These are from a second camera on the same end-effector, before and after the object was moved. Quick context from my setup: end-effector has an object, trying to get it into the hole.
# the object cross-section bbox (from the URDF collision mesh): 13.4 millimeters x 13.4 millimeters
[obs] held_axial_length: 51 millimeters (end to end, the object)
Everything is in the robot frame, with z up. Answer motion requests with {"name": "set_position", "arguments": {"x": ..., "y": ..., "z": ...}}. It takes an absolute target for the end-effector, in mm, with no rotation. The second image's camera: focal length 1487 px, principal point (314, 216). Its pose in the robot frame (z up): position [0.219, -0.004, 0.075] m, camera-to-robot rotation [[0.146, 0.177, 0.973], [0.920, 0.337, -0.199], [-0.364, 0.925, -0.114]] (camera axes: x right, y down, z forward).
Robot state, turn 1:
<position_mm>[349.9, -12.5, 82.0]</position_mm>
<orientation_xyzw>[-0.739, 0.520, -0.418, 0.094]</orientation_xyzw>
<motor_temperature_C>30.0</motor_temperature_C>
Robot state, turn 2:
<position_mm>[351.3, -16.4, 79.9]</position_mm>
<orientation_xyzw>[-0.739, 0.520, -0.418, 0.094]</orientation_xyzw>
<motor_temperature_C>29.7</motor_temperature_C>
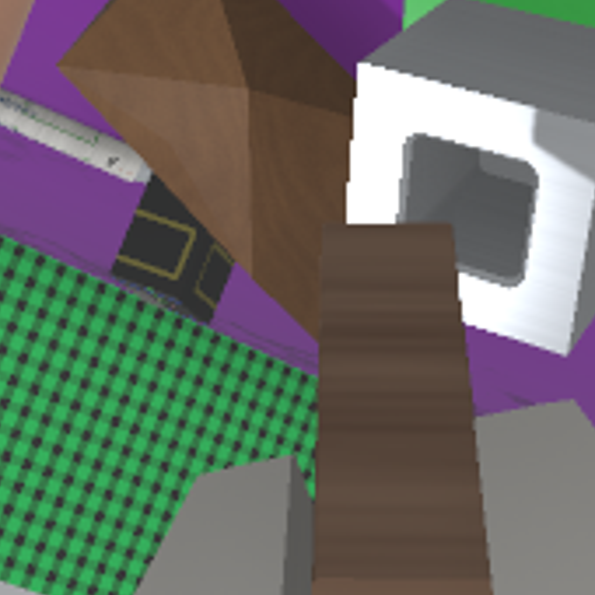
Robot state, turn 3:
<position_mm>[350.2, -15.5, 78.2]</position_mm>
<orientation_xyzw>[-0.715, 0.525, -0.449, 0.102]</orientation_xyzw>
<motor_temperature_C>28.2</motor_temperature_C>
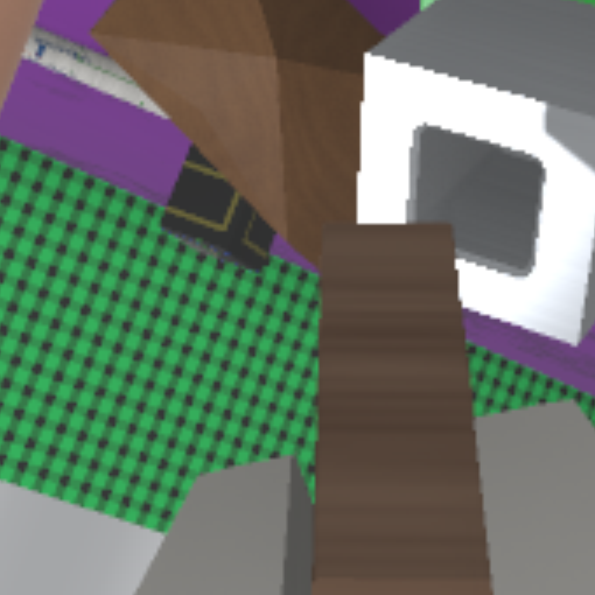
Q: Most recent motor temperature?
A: 28.2 C
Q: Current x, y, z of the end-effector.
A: [350.2, -15.5, 78.2]
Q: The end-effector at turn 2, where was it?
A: [351.3, -16.4, 79.9]
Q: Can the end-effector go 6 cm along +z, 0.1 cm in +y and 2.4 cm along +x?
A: {"name": "set_position", "arguments": {"x": 374.2, "y": -14.5, "z": 138.2}}
